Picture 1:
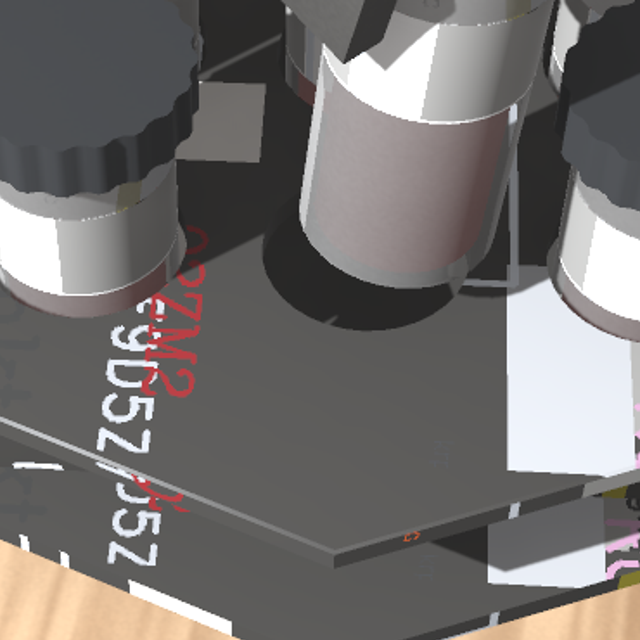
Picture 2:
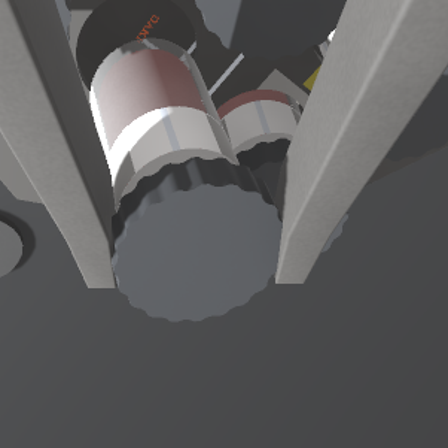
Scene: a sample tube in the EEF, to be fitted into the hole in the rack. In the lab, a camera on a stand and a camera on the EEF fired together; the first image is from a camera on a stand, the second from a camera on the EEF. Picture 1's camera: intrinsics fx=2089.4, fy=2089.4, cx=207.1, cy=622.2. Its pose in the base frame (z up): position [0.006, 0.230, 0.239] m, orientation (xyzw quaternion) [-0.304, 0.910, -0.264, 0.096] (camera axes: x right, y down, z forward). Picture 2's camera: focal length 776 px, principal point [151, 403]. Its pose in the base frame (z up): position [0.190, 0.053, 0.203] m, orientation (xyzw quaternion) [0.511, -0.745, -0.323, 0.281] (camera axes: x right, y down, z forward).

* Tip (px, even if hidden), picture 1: [396, 222]
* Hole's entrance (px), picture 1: [366, 251]
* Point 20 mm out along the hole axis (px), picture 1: [374, 139]
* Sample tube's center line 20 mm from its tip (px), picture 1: [420, 100]
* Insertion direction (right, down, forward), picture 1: [0.01, 0.54, 0.84]
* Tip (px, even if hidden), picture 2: [145, 92]
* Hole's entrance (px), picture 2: [137, 55]
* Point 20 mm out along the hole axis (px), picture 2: [144, 102]
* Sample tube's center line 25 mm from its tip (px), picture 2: [167, 157]
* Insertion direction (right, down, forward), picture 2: [-0.09, -0.77, 0.63]
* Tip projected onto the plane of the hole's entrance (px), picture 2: [142, 73]
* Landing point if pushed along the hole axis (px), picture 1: [392, 267]
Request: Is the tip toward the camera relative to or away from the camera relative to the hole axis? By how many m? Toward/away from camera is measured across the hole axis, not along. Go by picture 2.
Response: 0.0043 m away
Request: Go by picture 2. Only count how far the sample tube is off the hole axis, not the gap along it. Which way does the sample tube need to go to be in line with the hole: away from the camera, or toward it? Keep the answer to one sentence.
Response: It needs to go toward the camera.
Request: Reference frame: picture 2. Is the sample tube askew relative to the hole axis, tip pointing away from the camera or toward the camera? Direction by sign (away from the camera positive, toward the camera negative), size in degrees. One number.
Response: -2
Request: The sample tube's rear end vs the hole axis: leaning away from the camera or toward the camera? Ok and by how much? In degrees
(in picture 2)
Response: 2 deg away
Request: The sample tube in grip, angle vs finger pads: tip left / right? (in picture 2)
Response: Left
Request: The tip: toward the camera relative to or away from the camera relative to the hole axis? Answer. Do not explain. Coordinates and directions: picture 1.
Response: Toward
